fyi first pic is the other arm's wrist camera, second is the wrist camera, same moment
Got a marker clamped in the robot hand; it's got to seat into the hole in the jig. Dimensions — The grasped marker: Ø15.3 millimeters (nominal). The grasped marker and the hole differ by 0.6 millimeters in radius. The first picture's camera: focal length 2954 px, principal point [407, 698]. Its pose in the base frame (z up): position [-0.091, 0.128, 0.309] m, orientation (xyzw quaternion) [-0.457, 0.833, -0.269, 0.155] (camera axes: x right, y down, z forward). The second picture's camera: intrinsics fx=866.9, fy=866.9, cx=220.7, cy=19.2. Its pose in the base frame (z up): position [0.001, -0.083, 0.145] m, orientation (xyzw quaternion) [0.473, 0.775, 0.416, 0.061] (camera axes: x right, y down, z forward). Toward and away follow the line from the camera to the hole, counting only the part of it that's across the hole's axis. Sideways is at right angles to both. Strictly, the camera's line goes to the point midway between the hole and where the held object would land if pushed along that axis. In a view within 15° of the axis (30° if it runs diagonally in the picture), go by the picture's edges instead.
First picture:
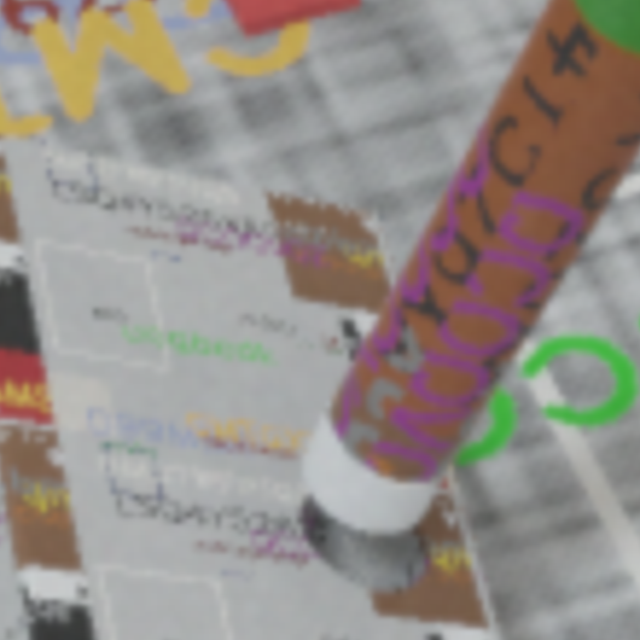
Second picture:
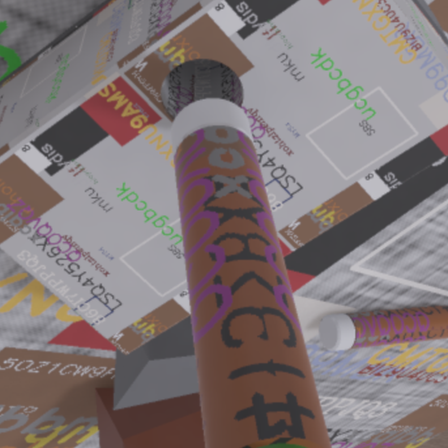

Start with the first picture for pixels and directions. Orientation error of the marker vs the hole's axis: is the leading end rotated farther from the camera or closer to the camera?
farther

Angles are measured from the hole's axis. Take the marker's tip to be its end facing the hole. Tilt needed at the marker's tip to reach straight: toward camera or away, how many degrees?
Toward, 5°

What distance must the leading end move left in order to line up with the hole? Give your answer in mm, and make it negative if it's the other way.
-3

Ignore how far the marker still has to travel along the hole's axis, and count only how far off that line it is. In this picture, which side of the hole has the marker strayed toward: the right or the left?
It has strayed toward the left.

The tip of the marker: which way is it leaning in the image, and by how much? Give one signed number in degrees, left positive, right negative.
-2°

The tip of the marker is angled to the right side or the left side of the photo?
It is angled to the right side.

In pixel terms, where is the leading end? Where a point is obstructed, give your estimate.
[361, 485]

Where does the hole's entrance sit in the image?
[365, 535]

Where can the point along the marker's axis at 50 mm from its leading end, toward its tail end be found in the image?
[536, 180]

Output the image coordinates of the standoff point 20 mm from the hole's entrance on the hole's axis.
[440, 420]

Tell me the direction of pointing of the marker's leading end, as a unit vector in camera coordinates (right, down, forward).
[-0.37, 0.57, 0.74]

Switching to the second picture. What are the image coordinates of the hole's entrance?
[202, 95]

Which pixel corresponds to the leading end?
[209, 129]

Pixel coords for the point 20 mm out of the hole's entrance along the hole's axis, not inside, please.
[202, 152]

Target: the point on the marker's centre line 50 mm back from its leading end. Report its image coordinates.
[245, 327]

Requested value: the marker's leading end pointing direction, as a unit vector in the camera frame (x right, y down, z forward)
[-0.11, -0.46, 0.88]

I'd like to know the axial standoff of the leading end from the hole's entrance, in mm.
7 mm

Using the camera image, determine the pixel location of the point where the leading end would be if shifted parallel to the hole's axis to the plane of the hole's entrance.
[209, 109]

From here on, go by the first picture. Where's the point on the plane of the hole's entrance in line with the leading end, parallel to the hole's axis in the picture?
[336, 525]

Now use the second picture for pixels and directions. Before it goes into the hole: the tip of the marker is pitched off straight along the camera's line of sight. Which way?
Toward the lens

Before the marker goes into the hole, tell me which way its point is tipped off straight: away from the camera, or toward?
Toward
